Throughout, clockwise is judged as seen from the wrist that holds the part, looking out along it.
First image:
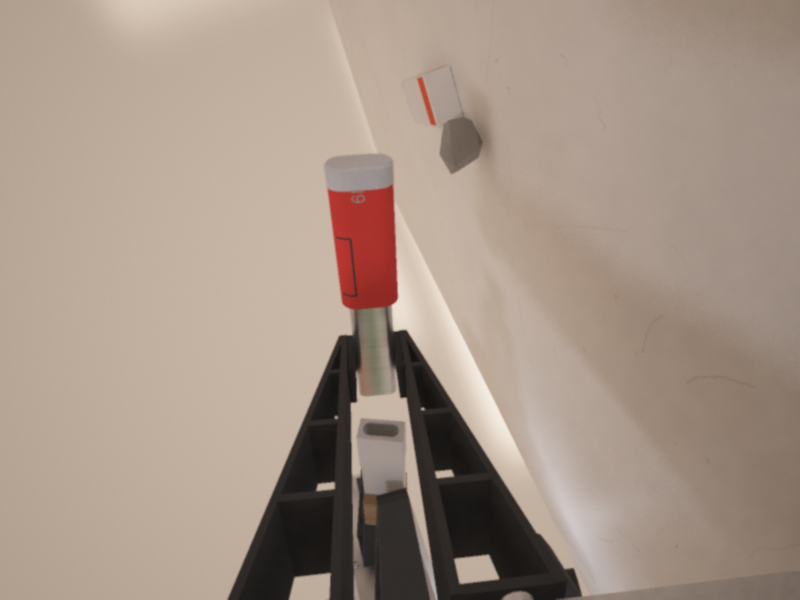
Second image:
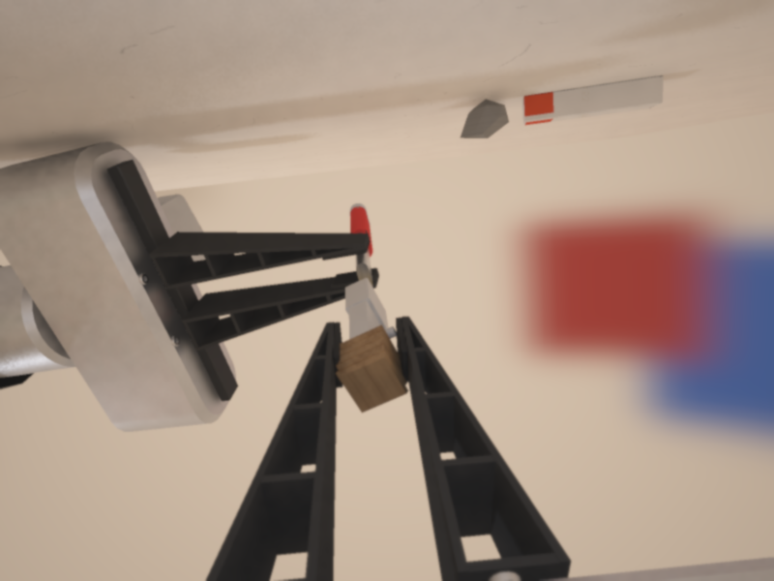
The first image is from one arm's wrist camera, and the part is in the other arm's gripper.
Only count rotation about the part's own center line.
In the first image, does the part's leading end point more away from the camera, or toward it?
Toward
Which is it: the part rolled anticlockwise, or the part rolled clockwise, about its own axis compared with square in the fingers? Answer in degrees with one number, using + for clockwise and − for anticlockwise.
-22.8
